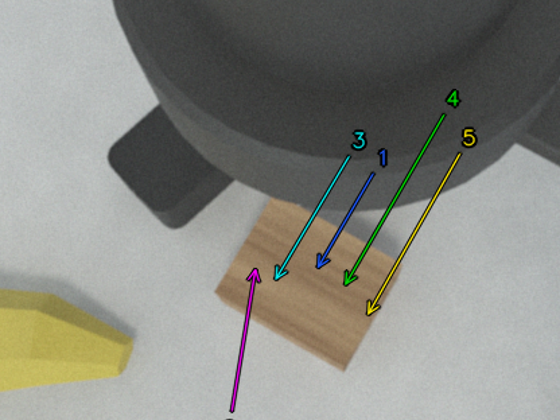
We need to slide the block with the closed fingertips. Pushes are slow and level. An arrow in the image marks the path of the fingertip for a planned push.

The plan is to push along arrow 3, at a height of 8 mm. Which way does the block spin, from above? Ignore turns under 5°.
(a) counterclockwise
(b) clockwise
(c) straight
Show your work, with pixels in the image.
The push goes from [349, 156] to [276, 278].
In the image, it goes mostly down.
The center of mass is at [309, 284].
The push's line passes left of the center of mass.
Pushing down, left of the center of mass, turns it counterclockwise.
Answer: a
